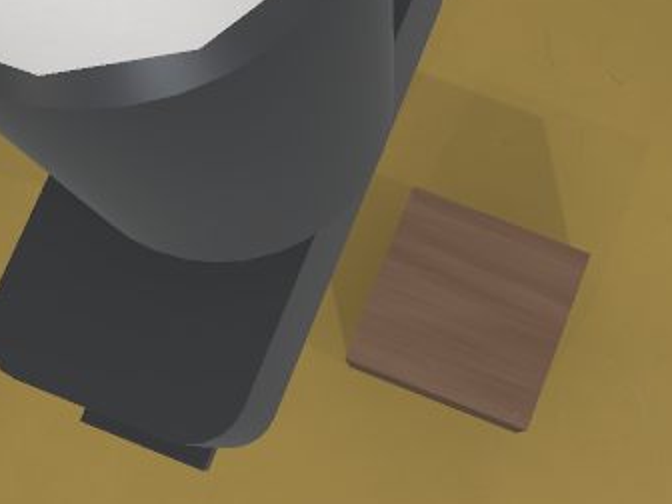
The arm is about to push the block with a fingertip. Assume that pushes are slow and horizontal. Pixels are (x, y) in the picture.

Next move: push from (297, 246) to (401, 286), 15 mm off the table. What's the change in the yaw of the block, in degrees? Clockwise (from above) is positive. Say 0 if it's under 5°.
0
